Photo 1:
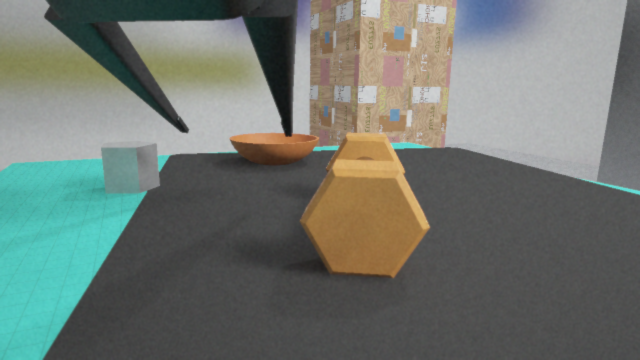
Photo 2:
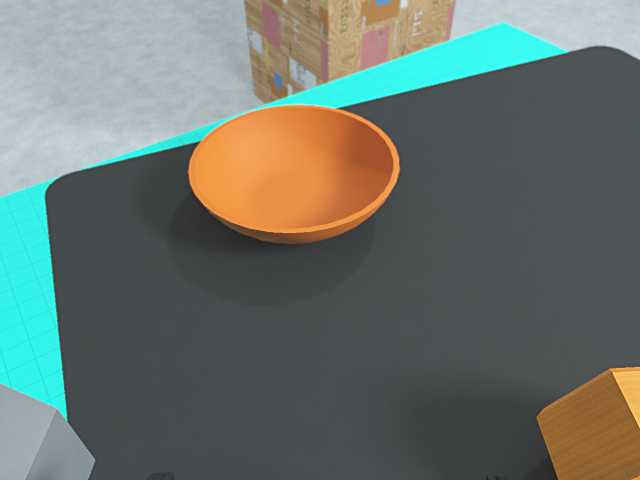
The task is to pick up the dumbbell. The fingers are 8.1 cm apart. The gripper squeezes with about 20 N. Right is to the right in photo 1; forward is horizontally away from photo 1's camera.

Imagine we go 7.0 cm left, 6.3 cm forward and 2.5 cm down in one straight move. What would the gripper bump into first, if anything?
The pentagonal steel block
